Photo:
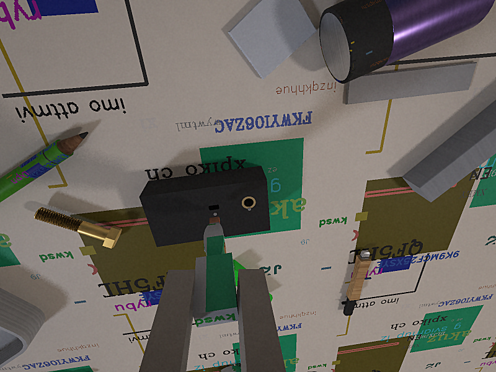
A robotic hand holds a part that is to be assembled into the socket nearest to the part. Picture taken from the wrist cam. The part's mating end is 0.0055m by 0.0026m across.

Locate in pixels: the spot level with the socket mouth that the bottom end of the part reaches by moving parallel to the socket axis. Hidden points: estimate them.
x=214, y=210
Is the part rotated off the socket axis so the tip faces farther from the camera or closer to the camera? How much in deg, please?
Closer, 6°
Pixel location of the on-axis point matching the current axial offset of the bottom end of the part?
x=213, y=215
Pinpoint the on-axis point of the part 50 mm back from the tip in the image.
x=216, y=302
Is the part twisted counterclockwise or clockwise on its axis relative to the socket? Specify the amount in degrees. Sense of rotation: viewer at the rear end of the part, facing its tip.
Can't tell exactly from this view: somewhere between 7° clockwise and 23° counterclockwise. I'd look again from closer, or from another side.
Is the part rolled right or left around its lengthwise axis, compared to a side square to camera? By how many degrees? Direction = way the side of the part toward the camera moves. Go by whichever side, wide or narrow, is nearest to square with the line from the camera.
Hard to tell from this view: somewhere between 24° left and 5° right. I'd look again from closer, or from another side.
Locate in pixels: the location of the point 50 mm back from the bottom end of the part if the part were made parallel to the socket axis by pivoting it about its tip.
x=212, y=294
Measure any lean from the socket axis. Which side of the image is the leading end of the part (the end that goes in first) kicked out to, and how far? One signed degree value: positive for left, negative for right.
2°
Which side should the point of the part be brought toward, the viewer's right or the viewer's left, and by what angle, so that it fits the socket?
The viewer's right, 2°
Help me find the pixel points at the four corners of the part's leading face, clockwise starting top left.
x=209, y=217, x=219, y=216, x=219, y=219, x=209, y=221
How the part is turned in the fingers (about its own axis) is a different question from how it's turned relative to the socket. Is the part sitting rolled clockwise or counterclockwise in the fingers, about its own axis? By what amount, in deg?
Can't tell exactly from this view: probably between 13° clockwise and 17° counterclockwise. A closer look or another angle would help.
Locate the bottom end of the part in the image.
x=214, y=218
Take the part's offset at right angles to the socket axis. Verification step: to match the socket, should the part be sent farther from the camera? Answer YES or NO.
NO
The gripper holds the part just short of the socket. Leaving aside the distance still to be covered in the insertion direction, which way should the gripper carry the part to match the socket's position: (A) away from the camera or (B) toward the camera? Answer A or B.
B
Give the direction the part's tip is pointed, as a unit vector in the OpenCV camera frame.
[-0.13, -0.54, 0.83]
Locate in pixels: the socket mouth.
x=213, y=207
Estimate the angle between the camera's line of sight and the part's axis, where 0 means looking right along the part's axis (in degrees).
40°
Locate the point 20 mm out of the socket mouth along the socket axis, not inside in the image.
x=213, y=228
